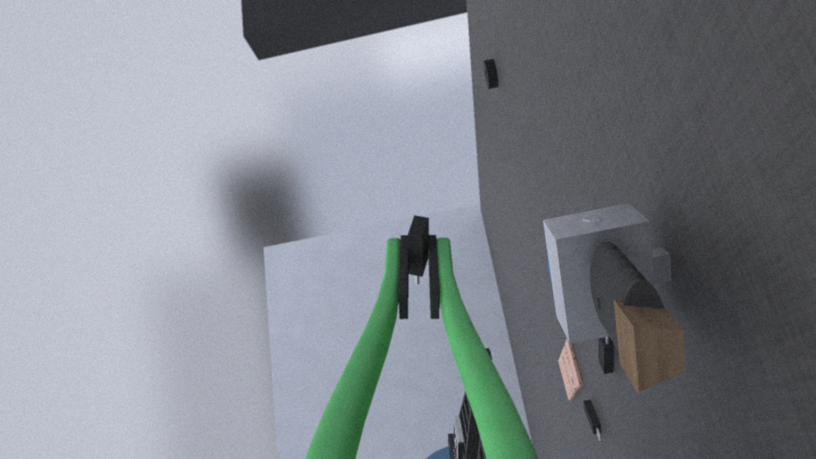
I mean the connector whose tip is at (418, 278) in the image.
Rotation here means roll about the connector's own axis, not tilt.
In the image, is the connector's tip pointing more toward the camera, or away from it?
Away

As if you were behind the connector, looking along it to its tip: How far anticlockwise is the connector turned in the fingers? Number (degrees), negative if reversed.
-14
